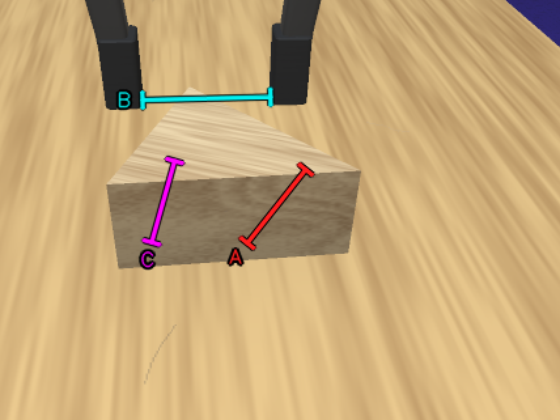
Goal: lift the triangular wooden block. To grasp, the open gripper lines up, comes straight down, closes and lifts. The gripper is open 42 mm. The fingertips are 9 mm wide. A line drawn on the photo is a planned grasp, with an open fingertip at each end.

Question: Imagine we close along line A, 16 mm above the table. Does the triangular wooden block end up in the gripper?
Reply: Yes
